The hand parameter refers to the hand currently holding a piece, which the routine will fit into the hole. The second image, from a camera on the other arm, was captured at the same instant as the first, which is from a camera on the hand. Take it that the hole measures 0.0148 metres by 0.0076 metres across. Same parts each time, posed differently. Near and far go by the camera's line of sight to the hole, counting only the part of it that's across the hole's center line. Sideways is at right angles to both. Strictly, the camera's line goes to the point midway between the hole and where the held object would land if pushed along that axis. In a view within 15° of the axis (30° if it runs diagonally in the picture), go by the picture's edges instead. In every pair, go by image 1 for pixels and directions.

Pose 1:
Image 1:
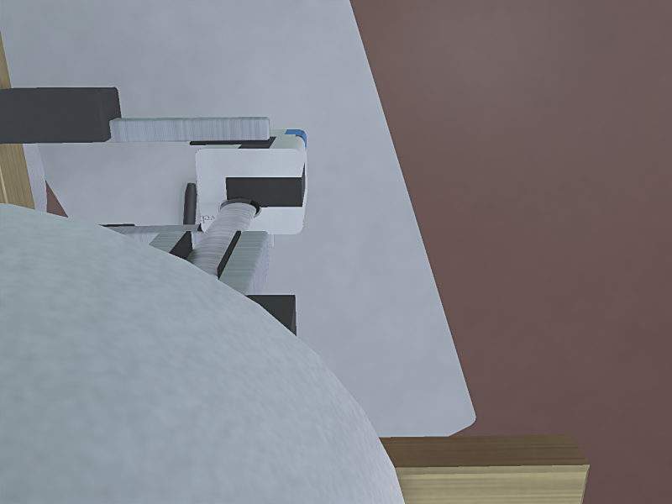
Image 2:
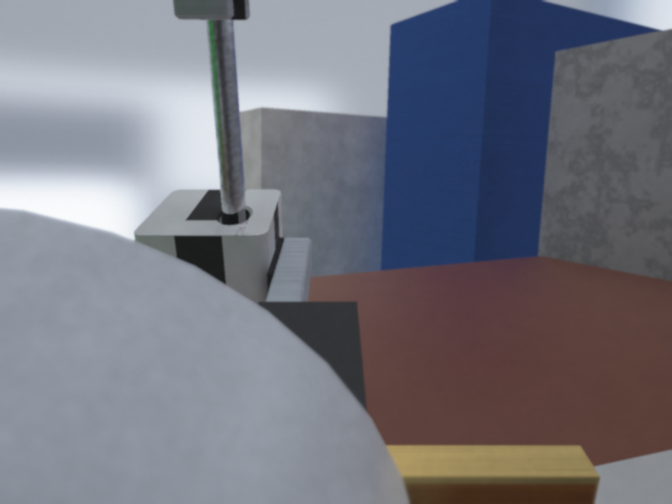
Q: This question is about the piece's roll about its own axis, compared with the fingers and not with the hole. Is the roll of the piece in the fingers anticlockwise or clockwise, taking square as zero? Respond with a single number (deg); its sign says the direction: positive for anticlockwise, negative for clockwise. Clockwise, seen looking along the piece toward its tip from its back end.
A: 0

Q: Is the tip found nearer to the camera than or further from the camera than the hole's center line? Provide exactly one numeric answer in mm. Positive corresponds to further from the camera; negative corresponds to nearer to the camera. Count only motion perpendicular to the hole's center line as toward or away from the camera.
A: 0.0

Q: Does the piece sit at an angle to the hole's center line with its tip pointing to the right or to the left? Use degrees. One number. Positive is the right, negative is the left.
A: 0

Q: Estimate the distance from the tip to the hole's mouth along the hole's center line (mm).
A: 2.4

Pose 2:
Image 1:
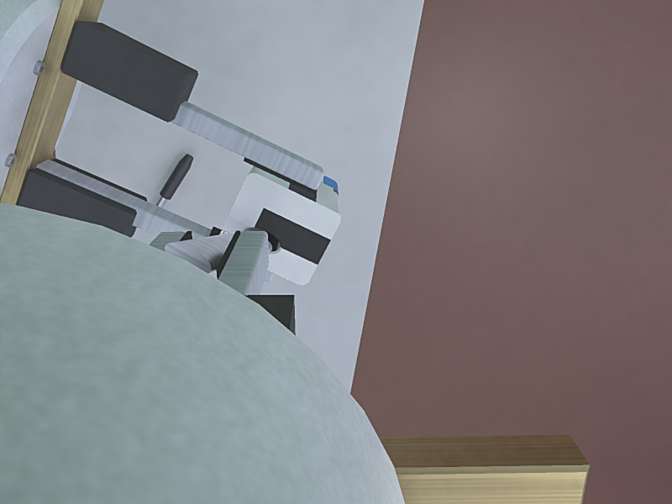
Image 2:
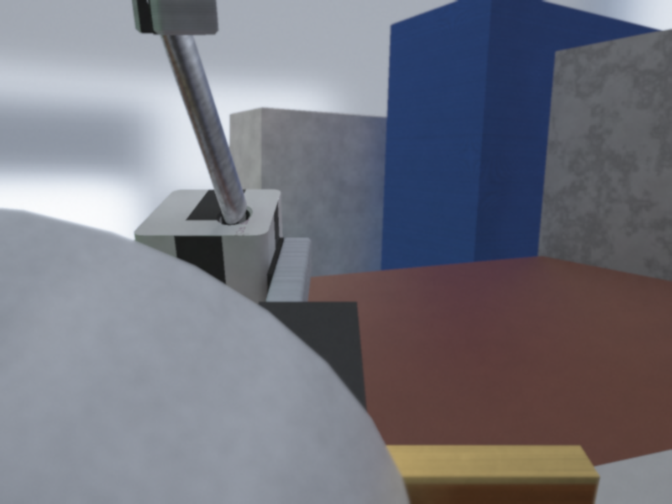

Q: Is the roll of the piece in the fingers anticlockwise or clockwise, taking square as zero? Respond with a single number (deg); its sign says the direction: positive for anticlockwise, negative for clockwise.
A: -28

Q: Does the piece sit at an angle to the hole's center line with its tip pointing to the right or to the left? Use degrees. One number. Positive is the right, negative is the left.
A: 12

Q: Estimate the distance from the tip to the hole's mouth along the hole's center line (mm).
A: 1.7
